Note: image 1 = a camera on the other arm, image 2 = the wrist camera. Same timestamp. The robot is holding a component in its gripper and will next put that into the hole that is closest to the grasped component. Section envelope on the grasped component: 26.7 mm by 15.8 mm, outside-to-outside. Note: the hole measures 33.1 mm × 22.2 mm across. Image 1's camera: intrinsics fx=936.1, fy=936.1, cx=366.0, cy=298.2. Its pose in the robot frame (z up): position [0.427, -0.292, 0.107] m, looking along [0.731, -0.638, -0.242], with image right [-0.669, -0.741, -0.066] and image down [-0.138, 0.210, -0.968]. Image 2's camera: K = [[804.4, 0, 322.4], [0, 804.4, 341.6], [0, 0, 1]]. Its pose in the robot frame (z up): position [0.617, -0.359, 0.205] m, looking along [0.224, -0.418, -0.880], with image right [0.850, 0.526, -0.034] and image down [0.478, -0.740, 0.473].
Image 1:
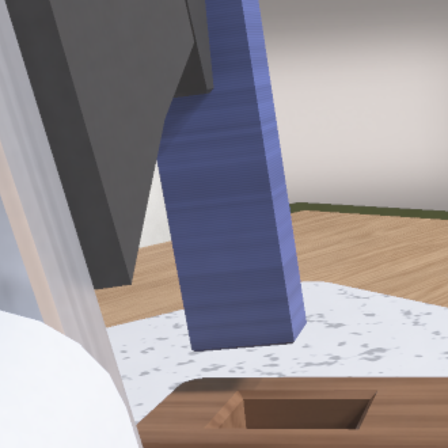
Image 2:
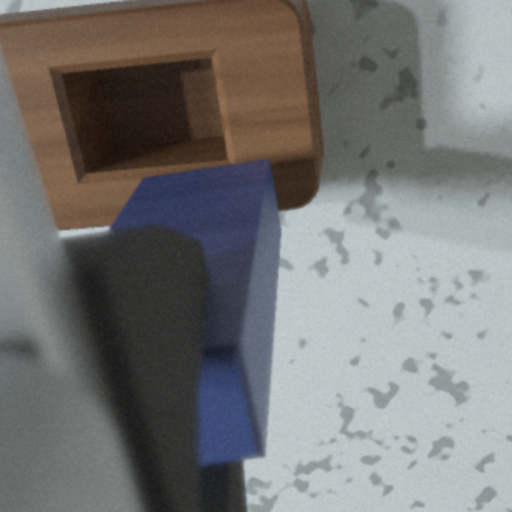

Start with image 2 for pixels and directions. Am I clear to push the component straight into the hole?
No. Tilt the component's tail end 3° left, pivoting on its leading end. Turn it 2° clockwise, as seen from its tail end. Shift the component 16.2 mm left and 14.7 mm up in the image. Then push it straight in.
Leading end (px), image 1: (250, 339)
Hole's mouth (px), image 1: (294, 408)
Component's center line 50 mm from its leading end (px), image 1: (218, 144)
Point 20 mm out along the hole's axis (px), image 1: (287, 328)
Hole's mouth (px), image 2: (144, 119)
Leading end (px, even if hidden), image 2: (213, 203)
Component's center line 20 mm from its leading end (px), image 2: (203, 234)
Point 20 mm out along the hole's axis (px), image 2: (121, 142)
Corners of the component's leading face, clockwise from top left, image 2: (148, 179), (266, 161), (277, 226), (164, 242)
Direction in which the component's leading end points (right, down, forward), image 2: [-0.02, -0.45, 0.89]
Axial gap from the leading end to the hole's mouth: 12.6 mm
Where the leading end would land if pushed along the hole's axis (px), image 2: (222, 185)
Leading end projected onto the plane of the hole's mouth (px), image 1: (255, 385)

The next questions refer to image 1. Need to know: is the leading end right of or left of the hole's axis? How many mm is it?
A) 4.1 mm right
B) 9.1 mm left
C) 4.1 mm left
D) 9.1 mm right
B

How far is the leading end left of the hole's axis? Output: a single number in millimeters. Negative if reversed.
9.1
